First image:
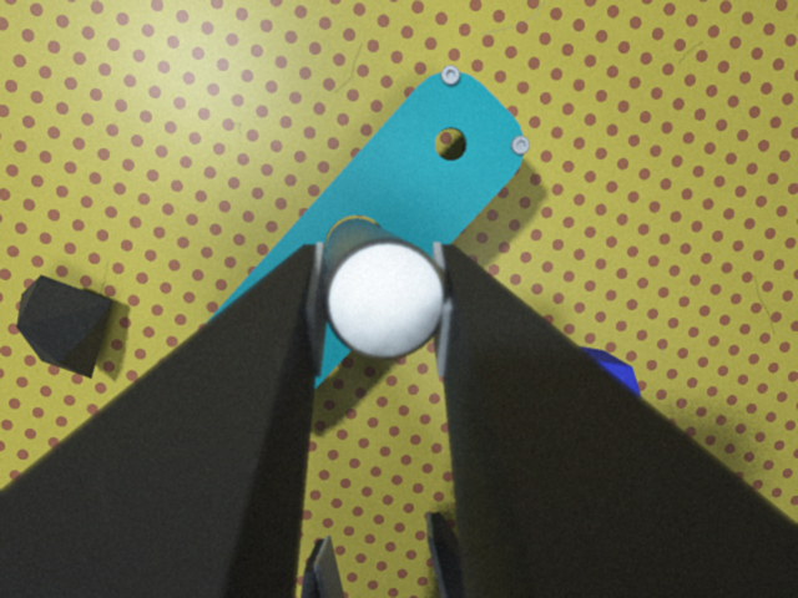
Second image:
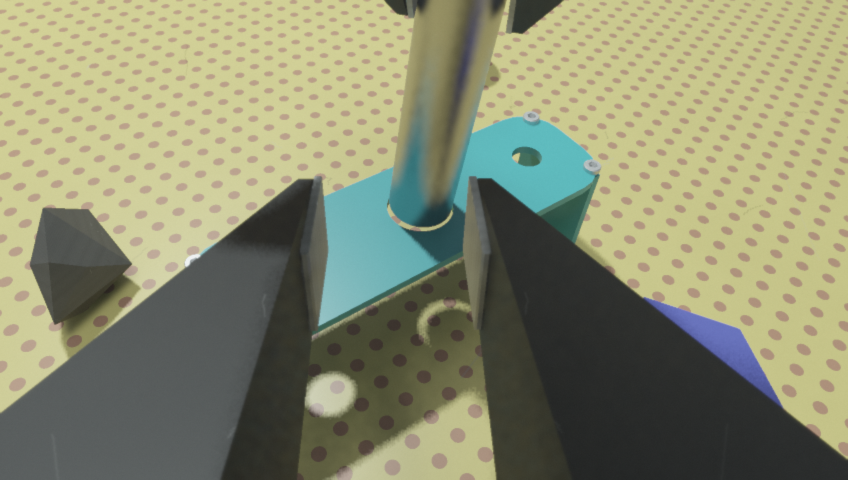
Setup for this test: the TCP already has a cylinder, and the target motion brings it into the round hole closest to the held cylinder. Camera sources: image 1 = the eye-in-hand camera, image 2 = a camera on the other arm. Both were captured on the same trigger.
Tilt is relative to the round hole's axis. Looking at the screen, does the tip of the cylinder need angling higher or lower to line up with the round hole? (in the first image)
Lower
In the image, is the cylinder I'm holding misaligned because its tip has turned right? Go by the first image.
No
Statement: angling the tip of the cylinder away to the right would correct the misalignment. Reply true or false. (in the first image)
true
